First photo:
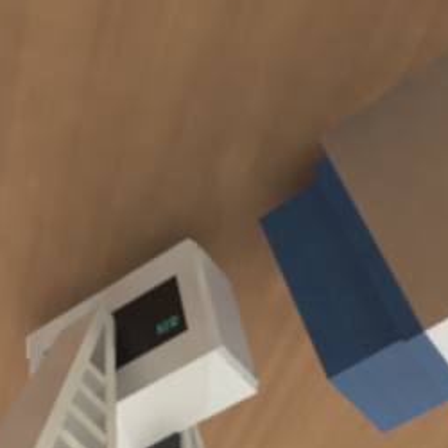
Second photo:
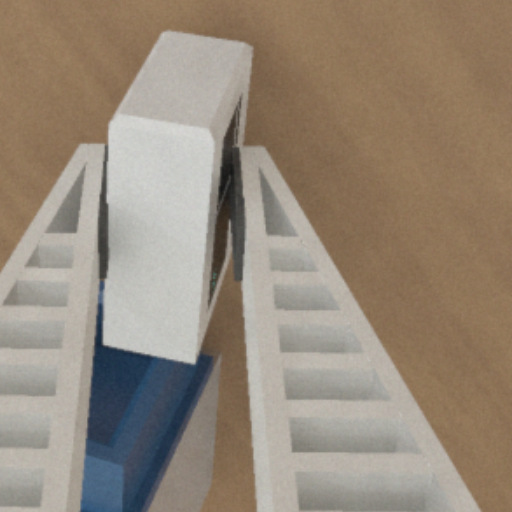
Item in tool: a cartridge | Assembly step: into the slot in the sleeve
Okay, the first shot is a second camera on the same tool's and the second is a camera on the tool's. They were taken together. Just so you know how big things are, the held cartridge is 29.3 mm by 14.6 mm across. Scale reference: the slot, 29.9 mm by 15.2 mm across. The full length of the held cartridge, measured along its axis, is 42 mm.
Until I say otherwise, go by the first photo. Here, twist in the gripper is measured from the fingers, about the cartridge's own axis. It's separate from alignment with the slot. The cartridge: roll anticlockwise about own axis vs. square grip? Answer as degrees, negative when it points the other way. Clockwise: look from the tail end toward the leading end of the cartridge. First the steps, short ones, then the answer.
Across its leading end, its midline runs from (208, 291) to (242, 327)
Square in the fingers, that would run from (208, 286) to (243, 332)
So it's rolled about 13° clockwise
Answer: -13

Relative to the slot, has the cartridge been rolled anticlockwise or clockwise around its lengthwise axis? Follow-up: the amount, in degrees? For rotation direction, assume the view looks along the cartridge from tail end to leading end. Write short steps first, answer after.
Across its leading end, its midline runs from (208, 291) to (242, 327)
Matched to the slot, that would run from (209, 293) to (241, 325)
So it's rolled about 6° anticlockwise
Answer: 6° anticlockwise

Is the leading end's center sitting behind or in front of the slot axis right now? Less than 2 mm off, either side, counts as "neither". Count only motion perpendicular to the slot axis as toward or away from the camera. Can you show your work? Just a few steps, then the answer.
The first photo: leading end at (226, 309), slot at (318, 323)
The second photo: leading end at (171, 300), slot at (100, 361)
Let g be the gap along the axis, d the offset away from the first photo's camera, and s the offset downward in the first photo
s ≈ -10.8 mm
In the first photo it looks 13.0 mm out along the axis: 0.99 g - 0.16 d - 0.01 s = 13.0
In the second photo it looks 9.5 mm out along the axis: 0.72 g + 0.62 d - 0.33 s = 9.5
Solving: g = 12.3 mm, d = -4.7 mm
Answer: In front

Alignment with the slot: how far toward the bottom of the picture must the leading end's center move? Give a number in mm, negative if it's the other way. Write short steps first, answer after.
Leading end at (226, 309), slot at (318, 323)
Gap along the axis ≈ 12.3 mm
Pushed straight in, it lands at (284, 274)
Its miss has a component of 59.8 px toward the top of the picture
Scale that way ≈ 5.56 px/mm
Offset = 59.8 / 5.56 = 10.8 mm
Answer: 10.8

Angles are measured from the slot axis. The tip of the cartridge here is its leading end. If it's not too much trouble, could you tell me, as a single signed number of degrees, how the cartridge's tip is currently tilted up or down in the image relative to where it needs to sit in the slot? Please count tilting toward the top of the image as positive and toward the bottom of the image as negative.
-2°

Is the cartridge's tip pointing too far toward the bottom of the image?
Yes
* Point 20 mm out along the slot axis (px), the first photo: (226, 376)
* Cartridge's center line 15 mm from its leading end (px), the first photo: (158, 347)
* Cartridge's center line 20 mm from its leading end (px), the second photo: (178, 199)
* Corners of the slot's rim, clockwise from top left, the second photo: (94, 295), (172, 316), (107, 437), (20, 410)
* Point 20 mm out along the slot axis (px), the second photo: (99, 269)
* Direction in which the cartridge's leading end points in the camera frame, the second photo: [-0.05, 0.85, 0.52]
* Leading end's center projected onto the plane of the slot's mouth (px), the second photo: (168, 355)

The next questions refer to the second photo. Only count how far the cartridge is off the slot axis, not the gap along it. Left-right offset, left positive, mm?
-11.6 mm

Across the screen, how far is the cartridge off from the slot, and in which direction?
11.6 mm to the right

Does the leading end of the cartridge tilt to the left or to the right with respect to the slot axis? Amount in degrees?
1° left

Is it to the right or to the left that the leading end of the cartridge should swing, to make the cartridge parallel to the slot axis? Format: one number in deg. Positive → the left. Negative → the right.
-1
